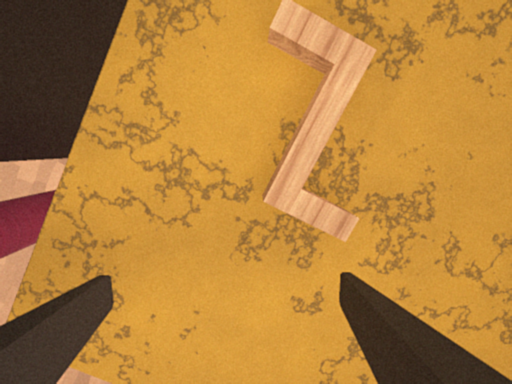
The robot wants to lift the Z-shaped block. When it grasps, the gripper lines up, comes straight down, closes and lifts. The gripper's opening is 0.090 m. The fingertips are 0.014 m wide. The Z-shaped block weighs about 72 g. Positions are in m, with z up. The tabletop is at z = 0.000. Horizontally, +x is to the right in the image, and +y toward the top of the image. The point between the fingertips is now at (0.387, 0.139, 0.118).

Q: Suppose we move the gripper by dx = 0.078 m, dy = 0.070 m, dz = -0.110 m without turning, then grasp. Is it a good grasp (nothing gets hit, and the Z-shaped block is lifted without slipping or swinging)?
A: Yes

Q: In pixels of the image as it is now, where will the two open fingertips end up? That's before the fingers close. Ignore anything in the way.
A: (281, 128) and (395, 128)

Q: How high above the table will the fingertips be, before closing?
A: 0.008 m

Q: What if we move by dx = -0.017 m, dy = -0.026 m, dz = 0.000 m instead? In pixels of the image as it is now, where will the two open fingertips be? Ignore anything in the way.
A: (76, 348) and (294, 345)

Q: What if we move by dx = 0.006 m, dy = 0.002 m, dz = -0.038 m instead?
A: (160, 247) and (326, 245)
